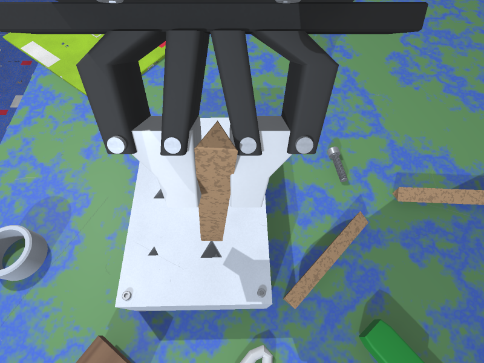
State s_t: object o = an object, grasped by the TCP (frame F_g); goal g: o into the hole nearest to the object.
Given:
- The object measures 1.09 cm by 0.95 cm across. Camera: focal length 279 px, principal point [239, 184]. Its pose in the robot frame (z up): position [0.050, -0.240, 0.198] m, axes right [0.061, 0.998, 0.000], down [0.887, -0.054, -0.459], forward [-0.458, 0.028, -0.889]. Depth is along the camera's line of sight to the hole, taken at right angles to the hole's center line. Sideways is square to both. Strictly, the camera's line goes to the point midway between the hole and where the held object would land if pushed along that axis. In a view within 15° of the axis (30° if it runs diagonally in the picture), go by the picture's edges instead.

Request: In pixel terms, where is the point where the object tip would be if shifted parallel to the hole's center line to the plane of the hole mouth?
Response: [214, 245]
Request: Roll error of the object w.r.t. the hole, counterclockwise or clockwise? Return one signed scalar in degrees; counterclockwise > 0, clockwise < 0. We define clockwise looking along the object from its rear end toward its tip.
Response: -1
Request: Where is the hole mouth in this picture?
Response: [211, 251]
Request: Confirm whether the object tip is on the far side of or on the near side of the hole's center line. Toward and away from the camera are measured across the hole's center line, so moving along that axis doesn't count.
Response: far side
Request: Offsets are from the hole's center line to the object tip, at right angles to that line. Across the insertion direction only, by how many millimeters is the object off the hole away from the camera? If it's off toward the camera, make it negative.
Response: +2.8 mm
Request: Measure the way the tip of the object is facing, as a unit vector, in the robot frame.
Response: [0.00, -0.10, -0.99]
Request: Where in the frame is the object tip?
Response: [211, 235]
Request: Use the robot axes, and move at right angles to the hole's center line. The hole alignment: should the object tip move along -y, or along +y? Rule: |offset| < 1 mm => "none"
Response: -y
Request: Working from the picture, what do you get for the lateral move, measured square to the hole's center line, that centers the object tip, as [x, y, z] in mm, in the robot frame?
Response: [3.5, -2.0, 0.0]
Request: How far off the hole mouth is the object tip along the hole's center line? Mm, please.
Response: Unclear from nearly end-on: about 5 to 22 mm. A side view would settle it.
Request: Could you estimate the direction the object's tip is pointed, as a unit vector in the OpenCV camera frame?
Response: [-0.10, 0.46, 0.88]
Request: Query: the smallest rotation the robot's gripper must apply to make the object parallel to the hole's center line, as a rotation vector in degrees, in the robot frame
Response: [6, 0, 0]
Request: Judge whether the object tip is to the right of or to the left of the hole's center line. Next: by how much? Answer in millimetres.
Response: 2.9 mm right
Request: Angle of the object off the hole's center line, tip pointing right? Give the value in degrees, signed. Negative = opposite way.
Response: -6
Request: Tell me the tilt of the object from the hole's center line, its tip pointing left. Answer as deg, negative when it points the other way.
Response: 6
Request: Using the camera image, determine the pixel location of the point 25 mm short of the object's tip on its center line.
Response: [212, 217]
